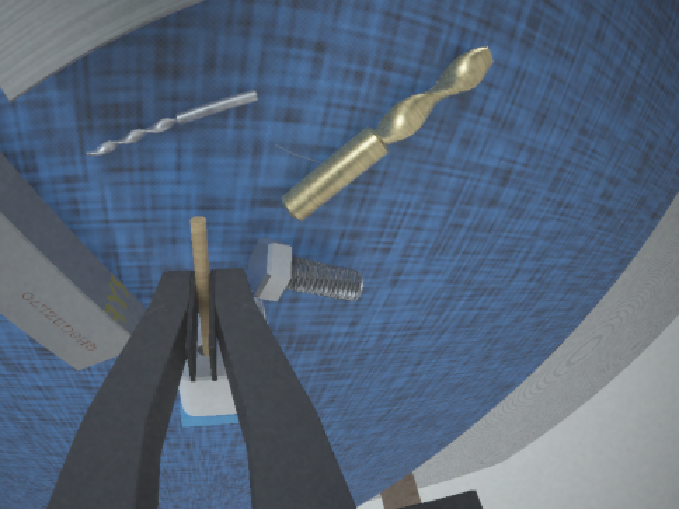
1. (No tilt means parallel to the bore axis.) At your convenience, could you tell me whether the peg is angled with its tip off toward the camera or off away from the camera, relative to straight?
Toward
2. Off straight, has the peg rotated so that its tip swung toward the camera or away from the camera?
Toward the camera
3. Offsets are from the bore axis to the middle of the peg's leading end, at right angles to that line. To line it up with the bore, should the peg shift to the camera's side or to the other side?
the other side
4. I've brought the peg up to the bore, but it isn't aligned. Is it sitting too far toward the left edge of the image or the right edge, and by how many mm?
The right edge, 1.5 mm
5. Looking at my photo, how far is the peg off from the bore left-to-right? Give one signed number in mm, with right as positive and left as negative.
+1.5 mm
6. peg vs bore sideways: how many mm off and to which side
1.5 mm, right
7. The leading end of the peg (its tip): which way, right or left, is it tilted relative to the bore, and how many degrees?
Right, 2°
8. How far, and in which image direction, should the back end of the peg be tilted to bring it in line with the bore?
2° to the right
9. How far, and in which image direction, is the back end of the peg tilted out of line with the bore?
2° to the left
